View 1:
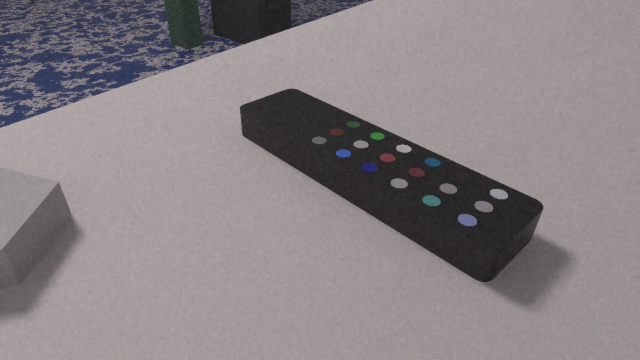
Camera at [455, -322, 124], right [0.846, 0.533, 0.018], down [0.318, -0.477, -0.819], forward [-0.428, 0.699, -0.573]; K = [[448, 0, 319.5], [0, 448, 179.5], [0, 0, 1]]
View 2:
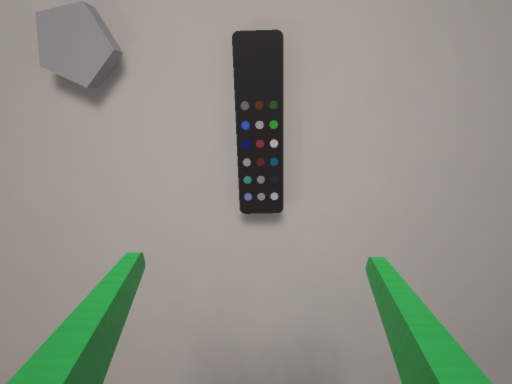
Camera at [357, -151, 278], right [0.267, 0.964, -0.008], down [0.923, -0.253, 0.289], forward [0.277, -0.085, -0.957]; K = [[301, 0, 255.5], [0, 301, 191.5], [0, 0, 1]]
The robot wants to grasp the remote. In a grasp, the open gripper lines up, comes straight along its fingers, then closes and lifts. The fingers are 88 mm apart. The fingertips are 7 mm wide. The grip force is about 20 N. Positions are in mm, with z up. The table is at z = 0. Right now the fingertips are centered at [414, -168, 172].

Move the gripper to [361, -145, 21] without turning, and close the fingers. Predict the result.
The fingers miss it, and close on air.

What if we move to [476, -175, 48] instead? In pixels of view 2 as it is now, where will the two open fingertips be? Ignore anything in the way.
[216, 249] and [320, 251]

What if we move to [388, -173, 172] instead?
[106, 201] and [342, 205]
